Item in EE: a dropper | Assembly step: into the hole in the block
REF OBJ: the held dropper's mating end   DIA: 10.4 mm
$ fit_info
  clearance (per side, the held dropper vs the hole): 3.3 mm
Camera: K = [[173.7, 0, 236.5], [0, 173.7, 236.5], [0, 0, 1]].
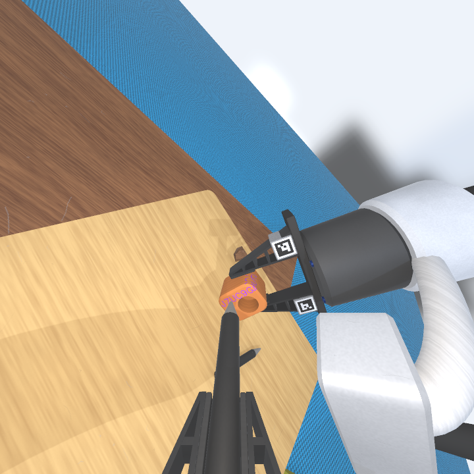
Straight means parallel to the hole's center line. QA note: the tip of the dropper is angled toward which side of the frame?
Left

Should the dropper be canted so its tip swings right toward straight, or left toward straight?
Right

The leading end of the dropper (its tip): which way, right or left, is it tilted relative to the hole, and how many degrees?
Left, 5°

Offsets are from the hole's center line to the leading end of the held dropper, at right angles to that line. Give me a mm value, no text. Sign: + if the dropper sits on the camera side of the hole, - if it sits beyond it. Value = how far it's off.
10.8

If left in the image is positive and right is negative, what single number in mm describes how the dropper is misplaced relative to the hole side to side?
+13.4 mm

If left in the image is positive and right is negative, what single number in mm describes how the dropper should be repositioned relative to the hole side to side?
-13.4 mm

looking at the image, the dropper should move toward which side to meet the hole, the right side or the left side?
the right side

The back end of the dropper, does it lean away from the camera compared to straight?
No
